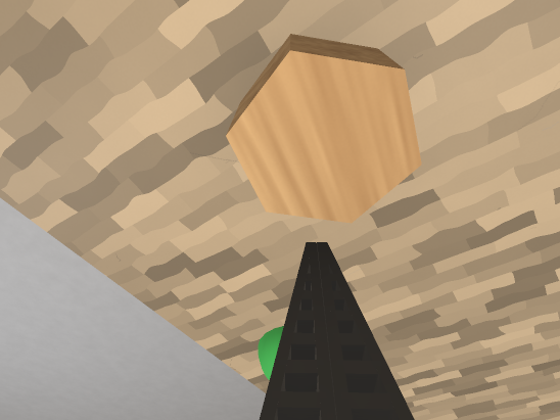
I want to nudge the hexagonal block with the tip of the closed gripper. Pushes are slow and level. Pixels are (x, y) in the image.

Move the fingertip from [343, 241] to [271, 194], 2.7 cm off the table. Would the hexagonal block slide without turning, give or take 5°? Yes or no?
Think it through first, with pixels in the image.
In the image, it goes mostly left.
The center of mass is at [321, 130]. Projected to the push's height, it's at [324, 143].
The push's line passes below the center of mass.
Pushing left, below the center of mass, turns it clockwise.
Answer: No
